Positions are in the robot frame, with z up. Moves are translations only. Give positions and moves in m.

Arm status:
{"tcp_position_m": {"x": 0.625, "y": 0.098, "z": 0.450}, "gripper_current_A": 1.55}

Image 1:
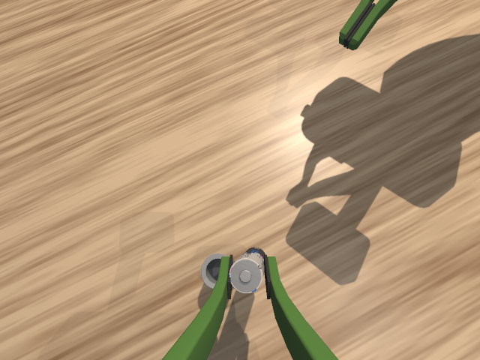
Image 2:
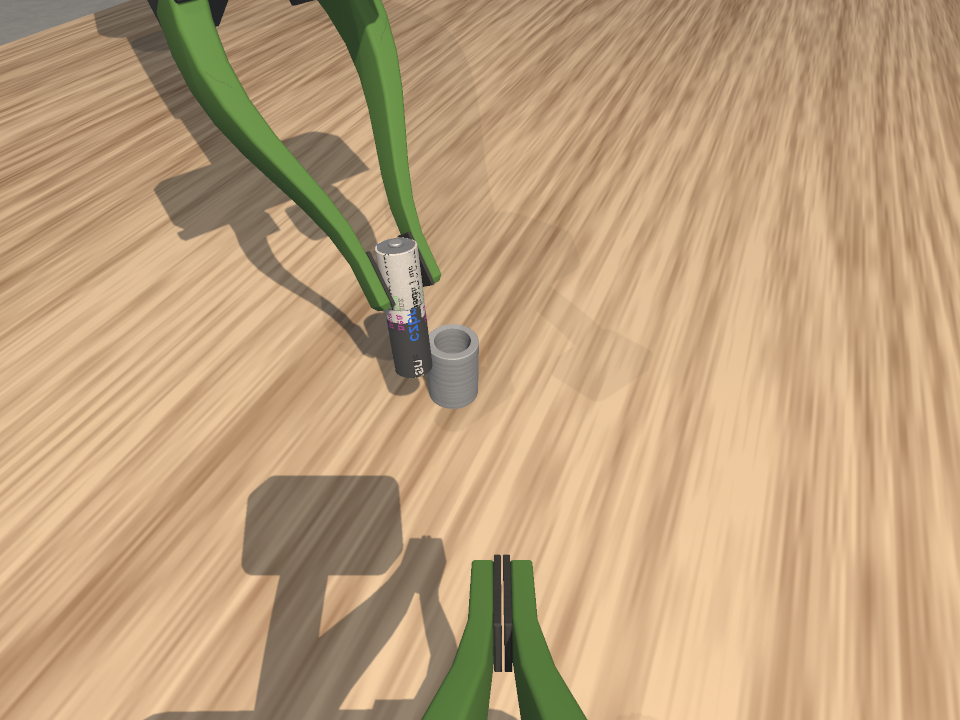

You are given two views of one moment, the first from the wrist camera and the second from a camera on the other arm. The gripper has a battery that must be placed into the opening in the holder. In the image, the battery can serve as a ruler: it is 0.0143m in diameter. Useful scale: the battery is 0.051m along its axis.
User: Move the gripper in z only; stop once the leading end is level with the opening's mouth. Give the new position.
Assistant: {"x": 0.625, "y": 0.098, "z": 0.445}
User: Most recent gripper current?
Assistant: 1.55 A
